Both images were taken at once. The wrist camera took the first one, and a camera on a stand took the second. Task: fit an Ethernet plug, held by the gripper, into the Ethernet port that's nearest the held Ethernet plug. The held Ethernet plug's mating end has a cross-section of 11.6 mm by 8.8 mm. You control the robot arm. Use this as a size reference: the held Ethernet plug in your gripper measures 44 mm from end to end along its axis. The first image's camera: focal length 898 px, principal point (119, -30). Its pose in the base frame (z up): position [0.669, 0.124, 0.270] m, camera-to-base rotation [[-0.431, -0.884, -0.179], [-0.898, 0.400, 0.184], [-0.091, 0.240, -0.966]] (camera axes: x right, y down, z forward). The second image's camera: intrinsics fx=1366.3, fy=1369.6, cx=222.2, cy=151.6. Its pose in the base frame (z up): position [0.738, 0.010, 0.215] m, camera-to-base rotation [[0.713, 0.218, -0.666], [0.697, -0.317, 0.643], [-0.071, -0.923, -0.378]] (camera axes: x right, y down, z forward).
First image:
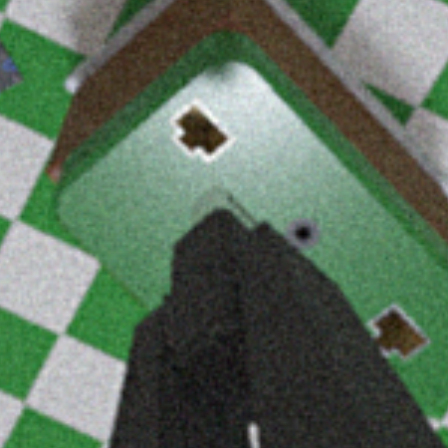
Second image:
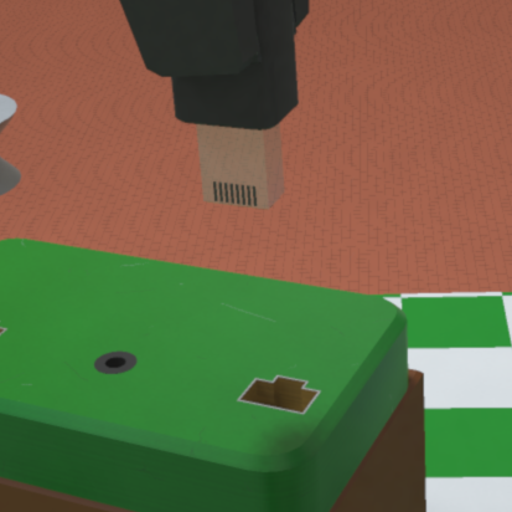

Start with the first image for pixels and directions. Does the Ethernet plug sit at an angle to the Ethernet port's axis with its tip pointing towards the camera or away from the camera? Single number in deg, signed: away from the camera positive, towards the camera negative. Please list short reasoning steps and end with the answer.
If it were straight, the Ethernet plug would be seen about 29° from end-on
It's seen about 28° from end-on
Its rear end leans 29 - 28 = 1° towards the camera, so its tip points away from the camera
Answer: 1
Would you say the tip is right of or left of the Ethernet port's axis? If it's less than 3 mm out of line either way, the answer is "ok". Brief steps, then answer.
Tip at (227, 214), Ethernet port at (202, 130)
Gap along the axis ≈ 40.0 mm
Pushed straight in, it lands at (222, 123)
Its miss has a component of 20.5 px right
Scale that way ≈ 4.53 px/mm
Offset = 20.5 / 4.53 = 4.5 mm
Answer: Right
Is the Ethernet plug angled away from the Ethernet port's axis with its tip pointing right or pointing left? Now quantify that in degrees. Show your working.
Tip at (227, 214)
30 mm back along its center line: (235, 316)
If it were straight, that would be at (232, 318)
The difference has a component of 3.3 px right
At about 6.9 px/mm, that's 3.3 / 6.9 = 0.5 mm
Its rear end leans asin(0.5 / 30) = 1° that way, so its tip points left
Answer: Left, 1°
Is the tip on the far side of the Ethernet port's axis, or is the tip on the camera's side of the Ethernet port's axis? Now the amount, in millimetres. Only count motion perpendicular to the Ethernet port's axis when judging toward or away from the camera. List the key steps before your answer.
The first image: tip at (227, 214), Ethernet port at (202, 130)
The second image: tip at (244, 197), Ethernet port at (279, 395)
Let g be the gap along the axis, d the offset away from the first image's camera, and s the offset to the right in the first image
s ≈ 4.5 mm
In the first image it looks 14.7 mm out along the axis: 0.41 g + 0.91 d - 0.02 s = 14.7
In the second image it looks 32.0 mm out along the axis: 0.84 g + 0.49 d - 0.21 s = 32.0
Solving: g = 40.3 mm, d = -1.9 mm
Answer: Camera's side, 1.9 mm
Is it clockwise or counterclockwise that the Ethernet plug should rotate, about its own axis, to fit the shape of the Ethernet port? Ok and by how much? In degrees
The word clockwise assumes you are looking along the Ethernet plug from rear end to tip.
Clockwise, 1°
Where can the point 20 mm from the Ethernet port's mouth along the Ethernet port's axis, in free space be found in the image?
(202, 171)
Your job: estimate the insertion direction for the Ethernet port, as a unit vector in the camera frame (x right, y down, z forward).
[0.09, -0.24, 0.97]
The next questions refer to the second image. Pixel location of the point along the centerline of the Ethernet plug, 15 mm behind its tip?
(237, 112)
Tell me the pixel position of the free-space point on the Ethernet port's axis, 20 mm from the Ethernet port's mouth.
(272, 295)
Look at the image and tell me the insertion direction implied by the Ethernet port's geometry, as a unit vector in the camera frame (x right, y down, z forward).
[0.07, 0.92, 0.38]
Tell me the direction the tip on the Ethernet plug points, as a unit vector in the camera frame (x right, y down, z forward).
[0.08, 0.92, 0.39]
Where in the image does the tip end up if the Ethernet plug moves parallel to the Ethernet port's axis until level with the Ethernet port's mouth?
(259, 407)
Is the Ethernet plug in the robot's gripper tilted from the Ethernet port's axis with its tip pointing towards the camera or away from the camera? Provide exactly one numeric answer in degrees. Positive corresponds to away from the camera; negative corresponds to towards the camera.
1
